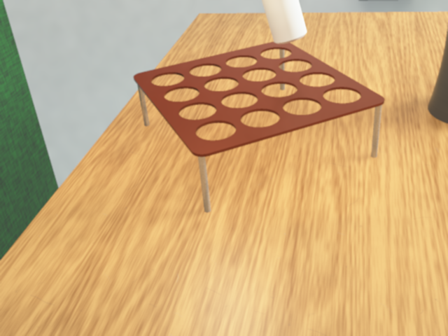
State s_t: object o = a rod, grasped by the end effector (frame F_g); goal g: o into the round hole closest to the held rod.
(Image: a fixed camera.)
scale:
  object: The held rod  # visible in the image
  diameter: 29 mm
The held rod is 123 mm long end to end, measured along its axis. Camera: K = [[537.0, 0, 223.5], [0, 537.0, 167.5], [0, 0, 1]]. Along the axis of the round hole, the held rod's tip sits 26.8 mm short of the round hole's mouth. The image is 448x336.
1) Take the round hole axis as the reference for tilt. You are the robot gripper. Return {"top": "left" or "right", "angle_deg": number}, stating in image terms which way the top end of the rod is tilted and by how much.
{"top": "left", "angle_deg": 15.2}
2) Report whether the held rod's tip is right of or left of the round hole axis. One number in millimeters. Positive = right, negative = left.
-3.8
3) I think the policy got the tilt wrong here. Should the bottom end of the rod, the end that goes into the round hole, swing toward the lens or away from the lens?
away
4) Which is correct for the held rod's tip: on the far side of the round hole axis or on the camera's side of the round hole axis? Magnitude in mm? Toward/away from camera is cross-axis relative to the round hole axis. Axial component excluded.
Unclear from this view: somewhere between 10.0 mm to the camera's side and 0.0 mm. I'd look again from closer, or from another side.
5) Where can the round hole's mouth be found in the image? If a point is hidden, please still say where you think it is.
x=295, y=65
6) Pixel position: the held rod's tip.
x=290, y=38
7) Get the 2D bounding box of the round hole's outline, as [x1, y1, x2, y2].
[278, 58, 311, 71]
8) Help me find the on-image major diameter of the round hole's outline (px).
33 px
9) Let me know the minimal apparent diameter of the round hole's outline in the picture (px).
13 px
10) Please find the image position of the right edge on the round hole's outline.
x=311, y=64
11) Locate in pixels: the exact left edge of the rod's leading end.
x=276, y=42
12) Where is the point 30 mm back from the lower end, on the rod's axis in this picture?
x=281, y=4
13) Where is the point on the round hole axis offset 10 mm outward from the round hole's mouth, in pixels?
x=295, y=54
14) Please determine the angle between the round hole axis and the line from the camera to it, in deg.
67.5 degrees
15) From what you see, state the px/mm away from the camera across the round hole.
0.4
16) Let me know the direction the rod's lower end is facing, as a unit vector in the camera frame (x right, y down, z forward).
[0.32, 0.86, 0.40]
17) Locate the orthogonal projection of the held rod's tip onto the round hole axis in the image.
x=295, y=36
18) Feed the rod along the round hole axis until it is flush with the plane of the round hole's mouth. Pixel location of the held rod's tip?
x=291, y=67
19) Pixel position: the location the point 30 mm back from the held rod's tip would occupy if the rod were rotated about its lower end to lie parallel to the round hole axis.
x=290, y=3
